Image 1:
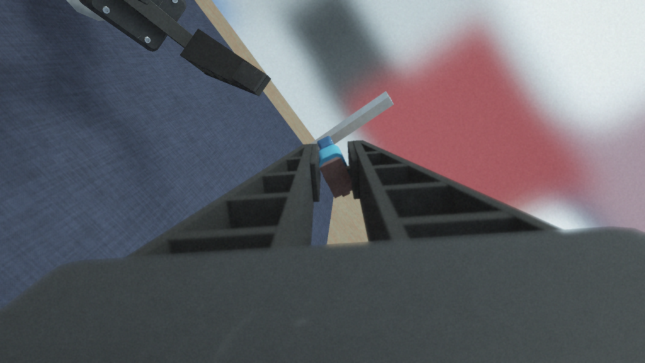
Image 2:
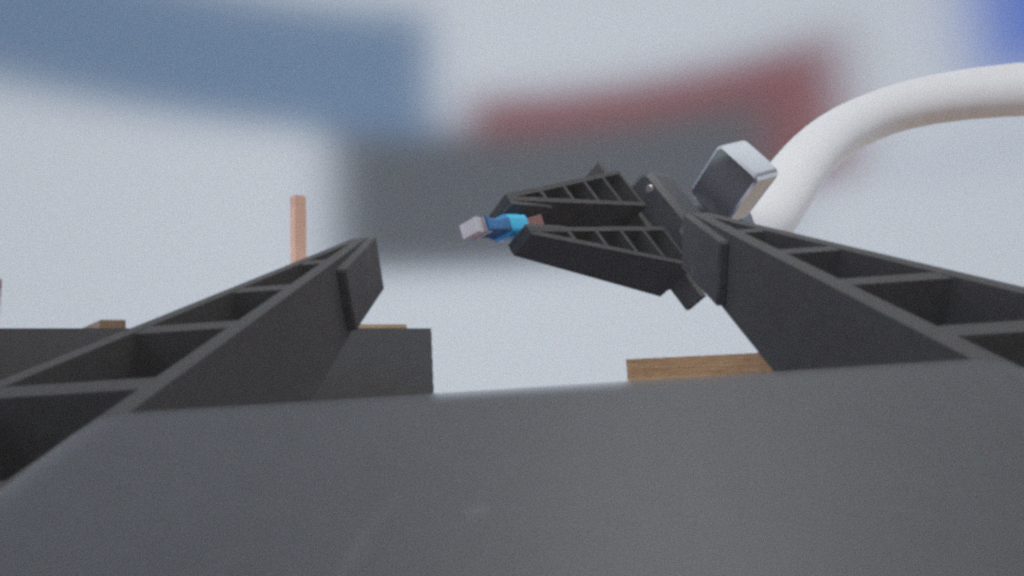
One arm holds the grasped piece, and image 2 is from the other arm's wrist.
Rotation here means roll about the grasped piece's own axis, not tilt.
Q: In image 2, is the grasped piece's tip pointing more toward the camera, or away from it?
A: Toward

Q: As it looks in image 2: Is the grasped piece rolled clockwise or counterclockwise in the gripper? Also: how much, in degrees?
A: Clockwise, 21.1°

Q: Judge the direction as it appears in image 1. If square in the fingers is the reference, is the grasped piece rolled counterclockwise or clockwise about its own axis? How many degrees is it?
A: Counterclockwise, 21.1°

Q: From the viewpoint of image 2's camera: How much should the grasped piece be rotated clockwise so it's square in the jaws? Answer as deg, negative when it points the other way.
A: -21.1

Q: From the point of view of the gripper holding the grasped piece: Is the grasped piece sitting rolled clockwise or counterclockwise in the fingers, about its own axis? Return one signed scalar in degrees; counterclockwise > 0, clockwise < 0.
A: 21.1
